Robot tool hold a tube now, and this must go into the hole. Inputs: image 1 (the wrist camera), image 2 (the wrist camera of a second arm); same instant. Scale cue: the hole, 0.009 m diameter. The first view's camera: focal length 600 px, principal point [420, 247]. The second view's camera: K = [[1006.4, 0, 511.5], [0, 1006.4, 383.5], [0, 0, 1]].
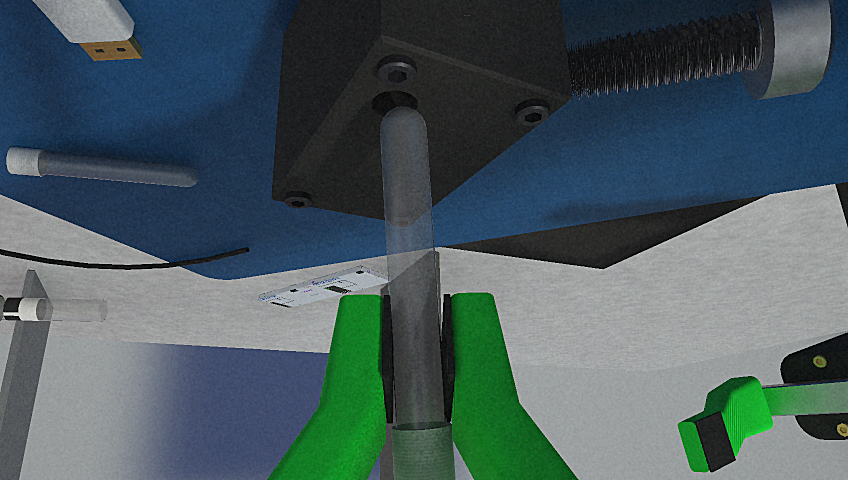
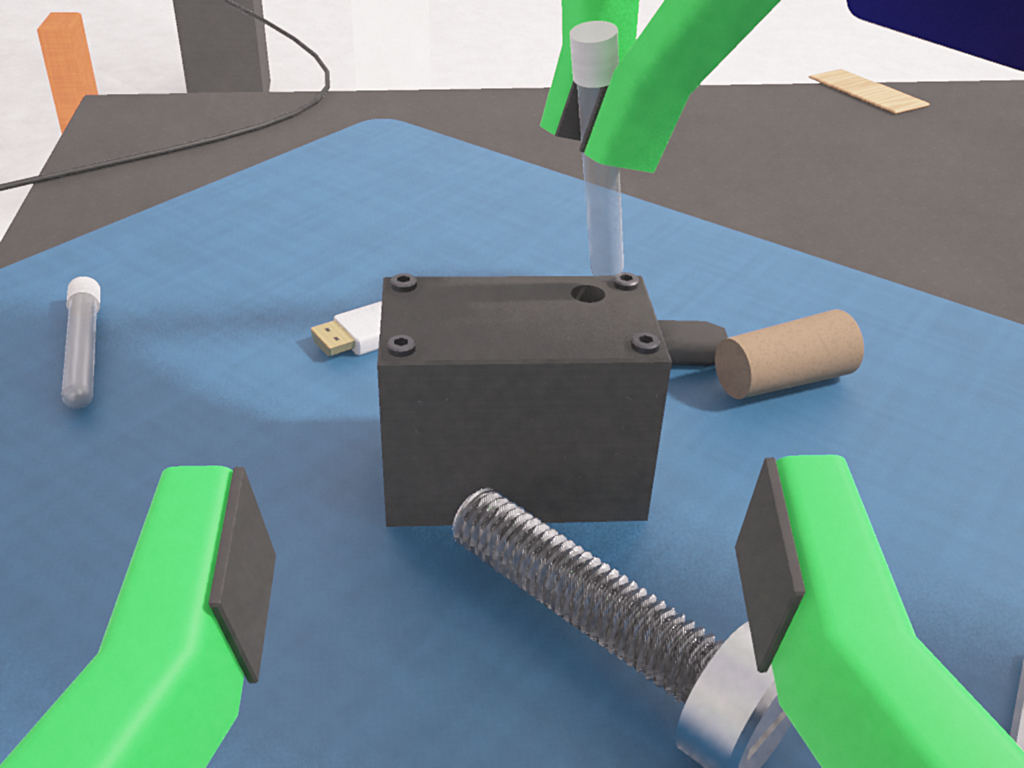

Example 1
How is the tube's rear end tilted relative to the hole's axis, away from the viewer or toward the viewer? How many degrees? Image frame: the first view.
away, 11°
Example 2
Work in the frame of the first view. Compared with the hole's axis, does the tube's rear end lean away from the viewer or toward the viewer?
away
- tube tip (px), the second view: [607, 278]
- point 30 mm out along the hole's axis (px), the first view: [395, 251]
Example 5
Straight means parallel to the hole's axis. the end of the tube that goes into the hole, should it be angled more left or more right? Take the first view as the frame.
right
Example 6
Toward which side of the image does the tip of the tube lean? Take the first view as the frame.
Left
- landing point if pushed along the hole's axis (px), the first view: [401, 89]
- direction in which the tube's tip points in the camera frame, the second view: [0.11, 0.72, 0.69]
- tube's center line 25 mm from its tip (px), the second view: [602, 195]
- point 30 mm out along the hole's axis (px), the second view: [597, 185]
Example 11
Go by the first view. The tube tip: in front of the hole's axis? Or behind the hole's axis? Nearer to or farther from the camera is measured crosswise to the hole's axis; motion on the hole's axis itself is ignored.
in front
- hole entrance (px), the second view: [588, 293]
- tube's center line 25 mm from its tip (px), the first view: [410, 244]
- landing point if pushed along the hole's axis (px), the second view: [606, 291]
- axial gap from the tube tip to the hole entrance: 4.1 mm
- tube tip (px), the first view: [401, 108]
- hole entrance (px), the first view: [394, 104]
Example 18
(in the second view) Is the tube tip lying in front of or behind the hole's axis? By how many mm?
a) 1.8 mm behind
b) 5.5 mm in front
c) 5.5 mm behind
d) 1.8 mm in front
a
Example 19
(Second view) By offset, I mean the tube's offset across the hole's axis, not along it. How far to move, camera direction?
1.8 mm toward the camera.
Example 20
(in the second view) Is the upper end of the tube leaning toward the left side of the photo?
Yes
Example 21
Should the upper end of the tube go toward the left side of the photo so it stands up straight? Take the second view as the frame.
No
